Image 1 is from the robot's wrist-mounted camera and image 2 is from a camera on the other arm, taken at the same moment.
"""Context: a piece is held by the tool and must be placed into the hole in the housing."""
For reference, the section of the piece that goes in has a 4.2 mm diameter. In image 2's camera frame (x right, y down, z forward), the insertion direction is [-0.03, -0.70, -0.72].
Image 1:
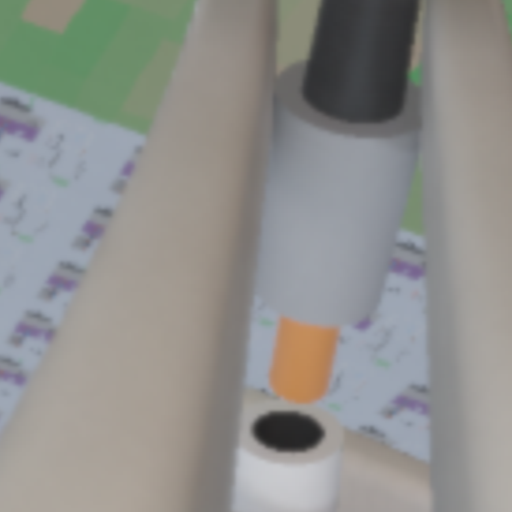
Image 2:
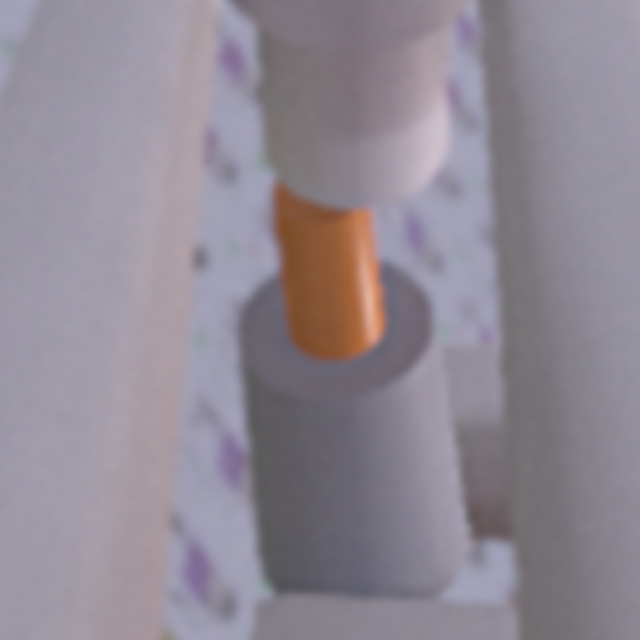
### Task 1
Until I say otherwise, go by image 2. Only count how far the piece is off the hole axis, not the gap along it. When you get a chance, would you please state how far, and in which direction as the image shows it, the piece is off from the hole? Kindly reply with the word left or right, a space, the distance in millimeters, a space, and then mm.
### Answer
left 1.5 mm
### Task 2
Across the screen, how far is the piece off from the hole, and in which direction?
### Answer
1.5 mm to the left
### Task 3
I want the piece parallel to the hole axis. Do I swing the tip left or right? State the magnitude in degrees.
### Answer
3.9° right
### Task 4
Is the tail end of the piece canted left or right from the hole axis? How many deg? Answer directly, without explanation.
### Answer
3.9° right
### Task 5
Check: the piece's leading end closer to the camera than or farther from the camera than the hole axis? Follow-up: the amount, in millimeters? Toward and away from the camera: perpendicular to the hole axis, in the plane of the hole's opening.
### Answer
0.3 mm closer
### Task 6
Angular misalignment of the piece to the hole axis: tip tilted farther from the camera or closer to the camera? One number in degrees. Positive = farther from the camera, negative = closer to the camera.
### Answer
4.8
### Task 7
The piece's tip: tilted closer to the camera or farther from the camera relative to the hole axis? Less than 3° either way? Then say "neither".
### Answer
Farther
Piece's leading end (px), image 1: (298, 384)
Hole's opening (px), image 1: (288, 431)
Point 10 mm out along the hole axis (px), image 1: (299, 304)
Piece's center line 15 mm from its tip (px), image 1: (333, 200)
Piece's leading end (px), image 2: (318, 189)
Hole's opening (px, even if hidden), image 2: (354, 138)
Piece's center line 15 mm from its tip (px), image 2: (348, 430)
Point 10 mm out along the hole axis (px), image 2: (357, 292)
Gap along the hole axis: 2.8 mm
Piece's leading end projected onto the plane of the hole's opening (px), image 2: (317, 144)
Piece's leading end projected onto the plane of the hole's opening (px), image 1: (295, 419)
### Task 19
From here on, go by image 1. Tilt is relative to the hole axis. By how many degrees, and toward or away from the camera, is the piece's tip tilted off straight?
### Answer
4.2 degrees, away from the camera.
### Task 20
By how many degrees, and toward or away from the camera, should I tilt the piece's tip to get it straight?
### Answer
4.2 degrees, toward the camera.
